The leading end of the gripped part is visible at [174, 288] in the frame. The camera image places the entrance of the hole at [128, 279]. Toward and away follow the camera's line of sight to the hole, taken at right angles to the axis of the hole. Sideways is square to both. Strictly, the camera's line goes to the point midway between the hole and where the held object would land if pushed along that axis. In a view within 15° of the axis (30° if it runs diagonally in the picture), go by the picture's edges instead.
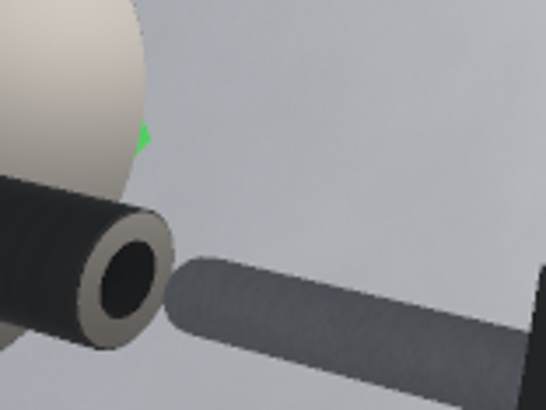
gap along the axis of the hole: 8 mm

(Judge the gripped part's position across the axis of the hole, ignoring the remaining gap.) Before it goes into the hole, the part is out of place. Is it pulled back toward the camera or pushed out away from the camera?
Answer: Pulled back

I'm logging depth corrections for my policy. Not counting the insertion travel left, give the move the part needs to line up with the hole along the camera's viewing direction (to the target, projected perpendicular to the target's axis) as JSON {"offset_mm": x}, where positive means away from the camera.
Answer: {"offset_mm": 2}
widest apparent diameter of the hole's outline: 83 px
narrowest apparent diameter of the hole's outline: 50 px
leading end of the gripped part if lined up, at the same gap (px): [185, 294]
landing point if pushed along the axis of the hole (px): [117, 273]

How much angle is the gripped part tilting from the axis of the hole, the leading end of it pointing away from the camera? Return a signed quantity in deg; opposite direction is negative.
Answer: 2

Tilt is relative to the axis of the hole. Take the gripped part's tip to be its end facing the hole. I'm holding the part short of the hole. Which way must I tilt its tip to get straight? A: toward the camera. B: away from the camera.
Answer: A
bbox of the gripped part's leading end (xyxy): [162, 271, 186, 306]

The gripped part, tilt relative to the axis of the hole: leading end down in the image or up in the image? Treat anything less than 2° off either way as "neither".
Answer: neither
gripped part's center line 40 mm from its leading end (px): [506, 372]
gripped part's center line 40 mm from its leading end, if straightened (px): [510, 376]
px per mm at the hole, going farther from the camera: 6.0
